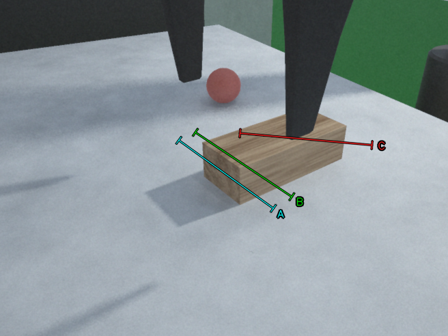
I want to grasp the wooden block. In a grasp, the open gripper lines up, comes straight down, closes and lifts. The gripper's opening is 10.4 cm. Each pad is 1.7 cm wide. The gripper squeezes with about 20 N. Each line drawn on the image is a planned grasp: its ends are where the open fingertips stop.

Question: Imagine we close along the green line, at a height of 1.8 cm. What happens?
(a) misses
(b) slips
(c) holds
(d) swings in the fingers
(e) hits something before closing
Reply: c
